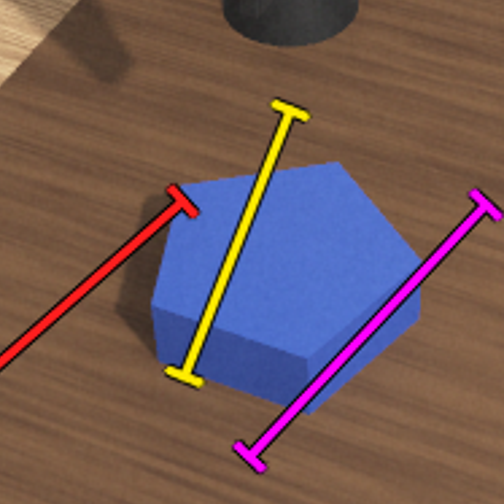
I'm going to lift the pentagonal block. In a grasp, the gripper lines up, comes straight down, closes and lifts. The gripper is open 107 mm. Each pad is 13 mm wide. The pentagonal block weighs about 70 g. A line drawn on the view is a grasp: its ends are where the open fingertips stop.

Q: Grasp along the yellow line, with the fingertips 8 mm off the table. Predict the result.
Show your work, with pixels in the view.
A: Open fingertips: (184, 376) and (290, 110)
Way in: clear.
The fingers overlap it by 15 mm from their tips.
Width at the pads: 55 mm
Once gripped, the pads press on it about 20° from head-on.
Weight: about 70 g
Center of mass: (281, 280), 16 mm horizontally from the middle of where it's gripped
The pads can hold that.
Answer: It's held firmly, and lifts cleanly.
